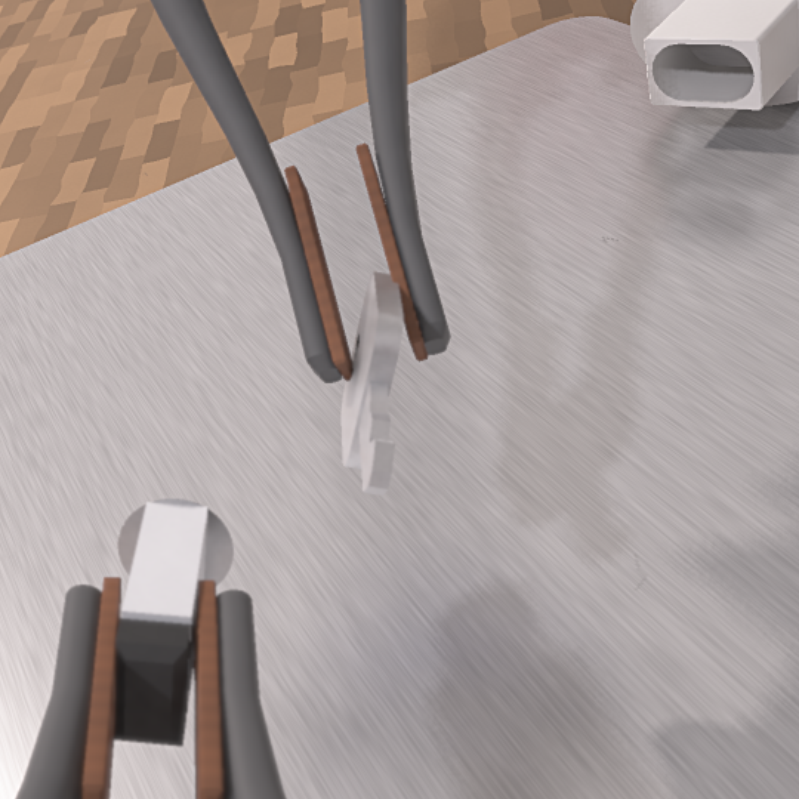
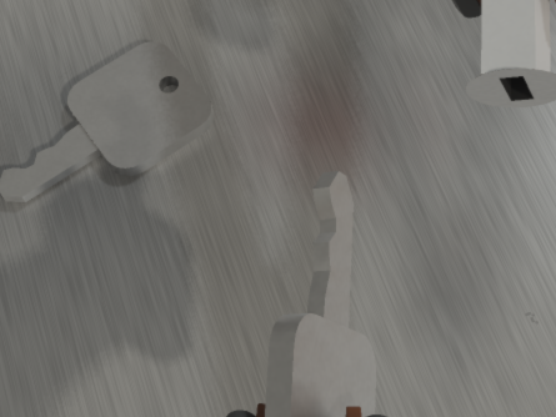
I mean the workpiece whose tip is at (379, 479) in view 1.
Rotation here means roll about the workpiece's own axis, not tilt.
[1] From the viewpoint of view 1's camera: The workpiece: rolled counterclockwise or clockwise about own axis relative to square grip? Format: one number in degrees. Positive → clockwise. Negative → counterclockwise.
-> 27.5
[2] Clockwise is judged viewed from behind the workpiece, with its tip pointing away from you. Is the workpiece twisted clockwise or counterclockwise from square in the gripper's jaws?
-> Counterclockwise
